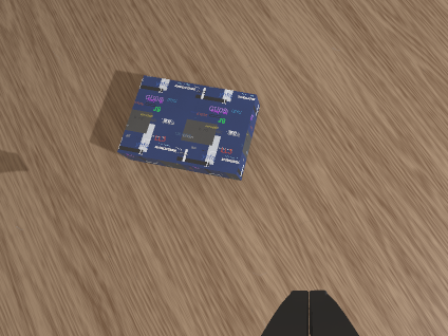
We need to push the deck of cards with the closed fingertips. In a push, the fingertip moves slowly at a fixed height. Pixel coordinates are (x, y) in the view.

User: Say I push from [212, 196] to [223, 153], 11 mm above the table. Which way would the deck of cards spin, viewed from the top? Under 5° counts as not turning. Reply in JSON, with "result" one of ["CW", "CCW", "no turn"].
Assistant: {"result": "CCW"}
